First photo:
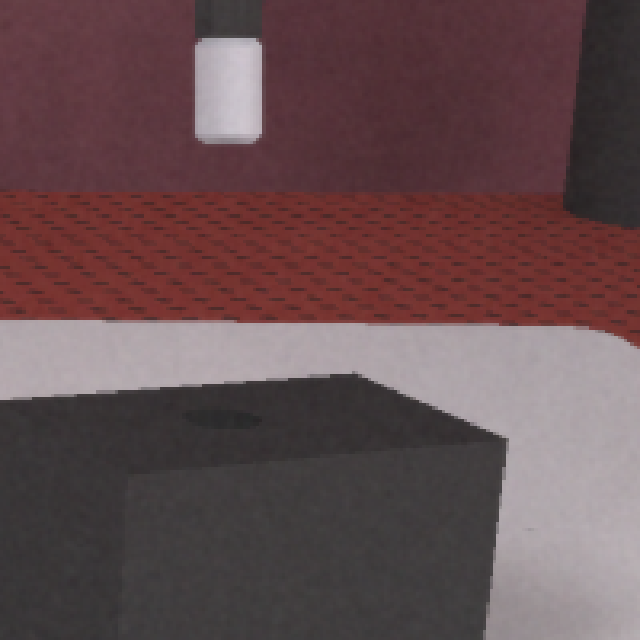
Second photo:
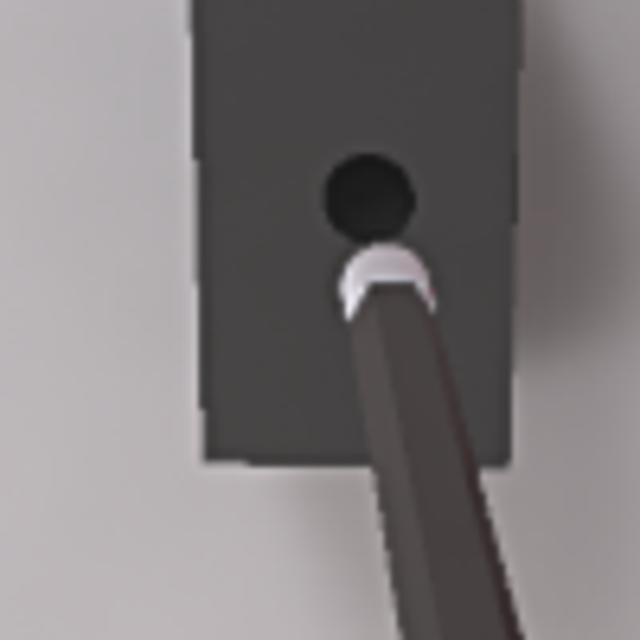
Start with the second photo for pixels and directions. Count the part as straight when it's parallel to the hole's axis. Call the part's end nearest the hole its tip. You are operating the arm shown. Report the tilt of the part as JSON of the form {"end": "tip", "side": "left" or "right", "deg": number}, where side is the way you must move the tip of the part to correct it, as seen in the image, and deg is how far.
{"end": "tip", "side": "right", "deg": 6.3}
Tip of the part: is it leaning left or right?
Left.
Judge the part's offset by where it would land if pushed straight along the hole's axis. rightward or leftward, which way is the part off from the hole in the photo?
rightward
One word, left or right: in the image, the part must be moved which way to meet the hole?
left
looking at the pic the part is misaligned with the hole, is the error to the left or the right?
to the right
